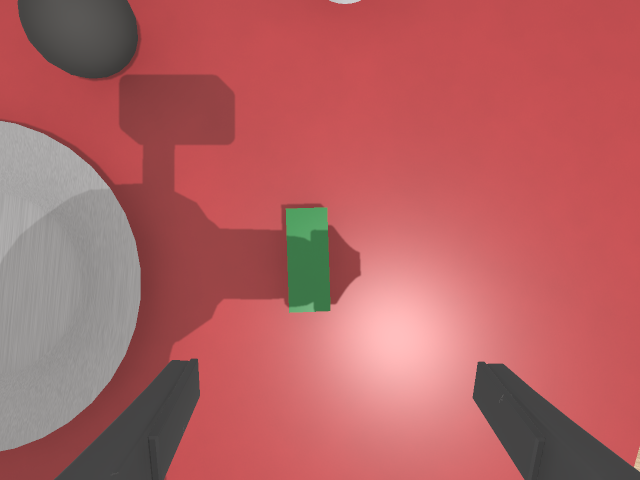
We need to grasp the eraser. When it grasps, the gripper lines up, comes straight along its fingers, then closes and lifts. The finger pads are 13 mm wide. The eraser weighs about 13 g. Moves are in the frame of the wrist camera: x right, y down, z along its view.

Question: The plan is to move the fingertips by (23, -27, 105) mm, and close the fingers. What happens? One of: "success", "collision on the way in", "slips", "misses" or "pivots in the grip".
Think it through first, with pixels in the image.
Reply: Open fingertips: (298, 263) and (442, 265)
Their height above the table: 8 mm
Way in: a finger hits the eraser at (294, 276).
Answer: collision on the way in
